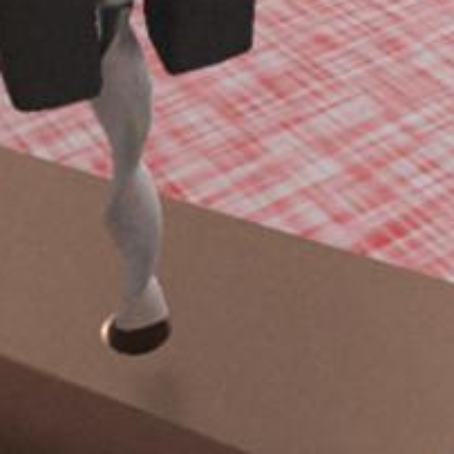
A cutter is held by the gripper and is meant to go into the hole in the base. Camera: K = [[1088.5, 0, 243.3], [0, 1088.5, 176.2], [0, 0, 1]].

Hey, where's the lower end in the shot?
[141, 318]
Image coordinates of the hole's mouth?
[137, 329]
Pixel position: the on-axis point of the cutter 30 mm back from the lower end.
[118, 80]
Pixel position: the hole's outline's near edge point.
[141, 351]
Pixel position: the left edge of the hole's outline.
[105, 335]
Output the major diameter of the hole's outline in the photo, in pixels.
64 px
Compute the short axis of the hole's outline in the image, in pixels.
45 px
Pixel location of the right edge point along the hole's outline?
[168, 323]
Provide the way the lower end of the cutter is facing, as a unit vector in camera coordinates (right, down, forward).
[0.01, 0.80, 0.60]
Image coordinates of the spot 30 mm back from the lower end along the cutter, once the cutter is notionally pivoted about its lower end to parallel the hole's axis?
[100, 84]
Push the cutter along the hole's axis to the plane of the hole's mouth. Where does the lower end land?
[147, 354]
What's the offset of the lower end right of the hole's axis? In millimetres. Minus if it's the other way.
1
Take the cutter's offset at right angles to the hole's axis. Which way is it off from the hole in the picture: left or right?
Right
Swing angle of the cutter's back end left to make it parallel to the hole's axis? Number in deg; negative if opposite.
3
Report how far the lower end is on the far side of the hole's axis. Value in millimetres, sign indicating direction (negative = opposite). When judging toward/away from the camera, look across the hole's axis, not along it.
-4
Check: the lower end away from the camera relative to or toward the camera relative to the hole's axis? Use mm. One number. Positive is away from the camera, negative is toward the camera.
-4
